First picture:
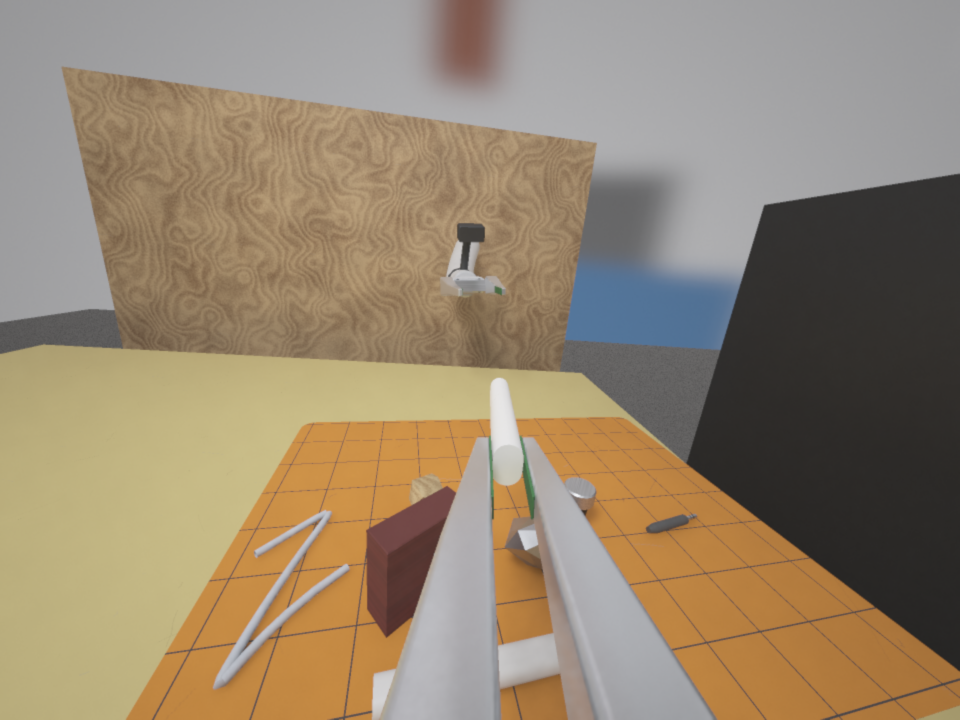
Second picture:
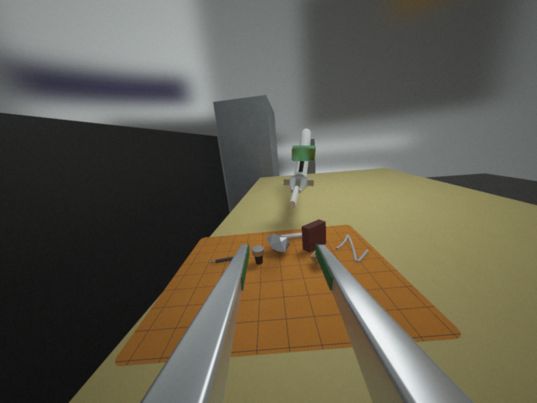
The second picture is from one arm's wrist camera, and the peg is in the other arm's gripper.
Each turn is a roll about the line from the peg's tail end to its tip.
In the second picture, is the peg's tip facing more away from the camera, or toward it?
Toward

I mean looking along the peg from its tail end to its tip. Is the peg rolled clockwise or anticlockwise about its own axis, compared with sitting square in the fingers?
Clockwise
